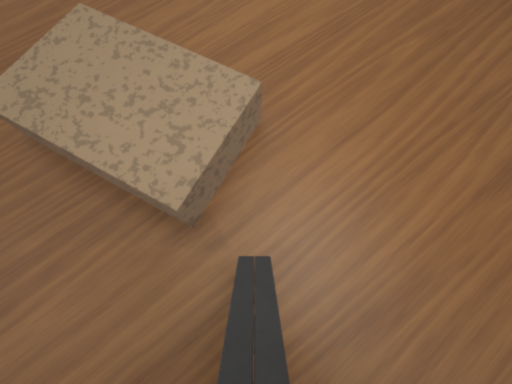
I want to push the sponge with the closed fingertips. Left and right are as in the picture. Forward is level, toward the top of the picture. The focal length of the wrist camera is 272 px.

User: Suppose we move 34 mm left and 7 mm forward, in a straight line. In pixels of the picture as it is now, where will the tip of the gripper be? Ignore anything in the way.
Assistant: (168, 250)

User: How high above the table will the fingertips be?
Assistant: 15 mm

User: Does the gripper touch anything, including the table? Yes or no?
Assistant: No

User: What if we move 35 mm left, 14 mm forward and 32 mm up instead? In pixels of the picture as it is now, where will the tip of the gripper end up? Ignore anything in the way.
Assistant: (132, 208)

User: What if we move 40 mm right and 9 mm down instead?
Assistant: (351, 269)
